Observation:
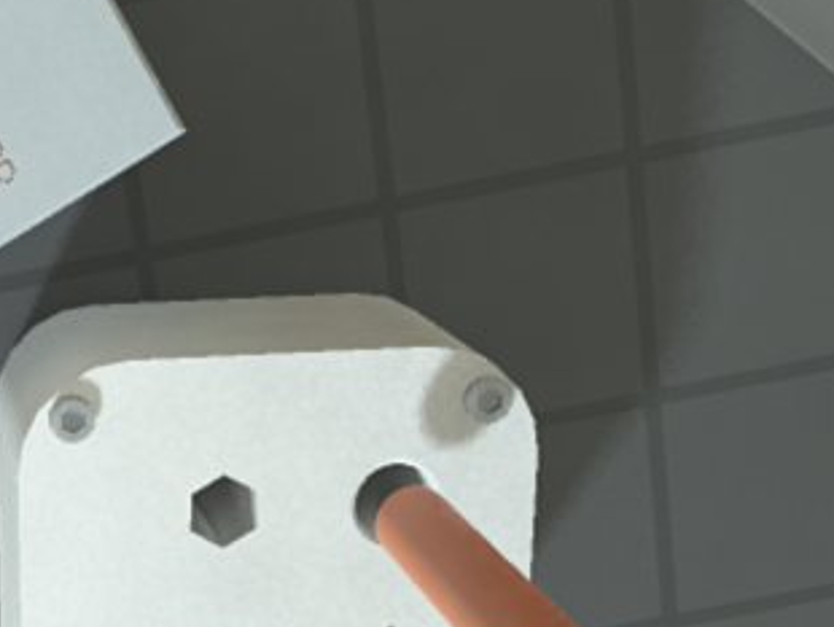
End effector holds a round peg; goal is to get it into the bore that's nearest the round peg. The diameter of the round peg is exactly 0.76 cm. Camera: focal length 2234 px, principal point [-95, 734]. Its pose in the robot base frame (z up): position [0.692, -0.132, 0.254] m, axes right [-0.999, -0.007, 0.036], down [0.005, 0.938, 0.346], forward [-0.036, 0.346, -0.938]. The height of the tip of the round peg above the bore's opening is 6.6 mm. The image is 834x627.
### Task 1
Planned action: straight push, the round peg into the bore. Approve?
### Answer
Yes. It's lined up and straight, so guide it straight in.
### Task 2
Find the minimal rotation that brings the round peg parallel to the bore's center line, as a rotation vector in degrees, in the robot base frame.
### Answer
[0, 0, 0]
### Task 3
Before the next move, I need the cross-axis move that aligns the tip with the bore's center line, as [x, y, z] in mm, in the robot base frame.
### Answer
[0.0, -0.2, 0.0]
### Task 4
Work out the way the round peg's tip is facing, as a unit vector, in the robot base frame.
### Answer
[0.00, 0.00, -1.00]
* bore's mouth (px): [395, 503]
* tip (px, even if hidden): [411, 521]
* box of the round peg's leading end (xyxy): [381, 491, 442, 550]
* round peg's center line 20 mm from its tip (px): [465, 578]
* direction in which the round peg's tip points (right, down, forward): [-0.03, -0.35, 0.94]
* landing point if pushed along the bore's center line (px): [395, 504]
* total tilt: 0.2 deg
